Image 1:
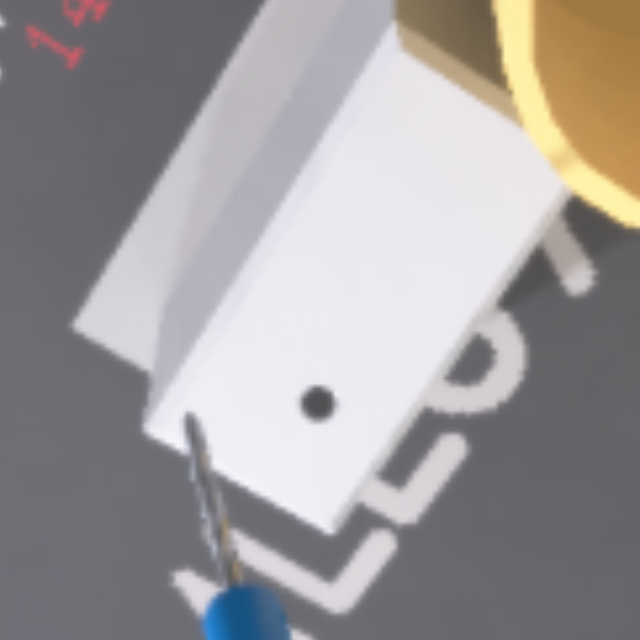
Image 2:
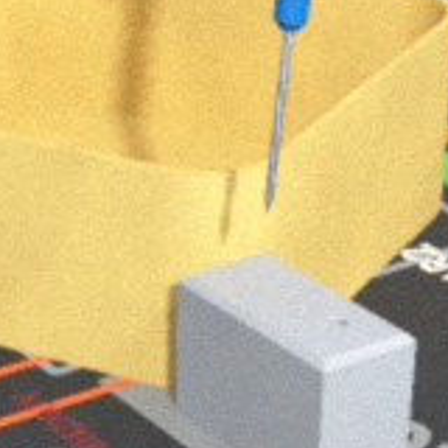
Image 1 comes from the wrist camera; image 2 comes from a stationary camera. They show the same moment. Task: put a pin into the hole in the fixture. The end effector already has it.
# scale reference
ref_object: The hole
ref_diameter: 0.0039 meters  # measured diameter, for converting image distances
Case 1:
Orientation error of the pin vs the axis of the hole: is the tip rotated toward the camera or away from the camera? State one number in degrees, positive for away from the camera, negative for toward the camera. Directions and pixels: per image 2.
-9
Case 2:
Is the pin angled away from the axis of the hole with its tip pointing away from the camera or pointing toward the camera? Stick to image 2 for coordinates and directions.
toward
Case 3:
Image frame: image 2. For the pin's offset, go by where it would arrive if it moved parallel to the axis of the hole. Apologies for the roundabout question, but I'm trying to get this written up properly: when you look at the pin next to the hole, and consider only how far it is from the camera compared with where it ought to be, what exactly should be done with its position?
Move it farther from the camera
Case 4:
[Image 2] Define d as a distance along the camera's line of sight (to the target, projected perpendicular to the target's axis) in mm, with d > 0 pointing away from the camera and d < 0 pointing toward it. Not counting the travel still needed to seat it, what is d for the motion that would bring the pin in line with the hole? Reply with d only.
7.7
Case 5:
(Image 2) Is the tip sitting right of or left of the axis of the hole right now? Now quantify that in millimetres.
left, 15.5 mm
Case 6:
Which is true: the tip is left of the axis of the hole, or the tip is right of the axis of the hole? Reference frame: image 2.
left
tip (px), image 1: (187, 411)
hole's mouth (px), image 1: (319, 404)
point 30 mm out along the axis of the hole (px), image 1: (316, 540)
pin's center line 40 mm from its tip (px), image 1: (248, 636)
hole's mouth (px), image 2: (337, 321)
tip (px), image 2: (267, 213)
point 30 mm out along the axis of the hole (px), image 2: (345, 186)
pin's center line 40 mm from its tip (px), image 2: (292, 6)
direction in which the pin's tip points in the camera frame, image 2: [-0.10, 0.87, 0.48]
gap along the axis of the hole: 27.0 mm
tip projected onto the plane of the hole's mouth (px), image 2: (262, 335)
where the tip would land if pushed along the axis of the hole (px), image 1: (201, 295)
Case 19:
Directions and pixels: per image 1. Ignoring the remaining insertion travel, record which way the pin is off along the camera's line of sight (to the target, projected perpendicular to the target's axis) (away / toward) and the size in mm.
Toward, 11.1 mm
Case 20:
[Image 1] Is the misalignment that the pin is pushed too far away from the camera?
No
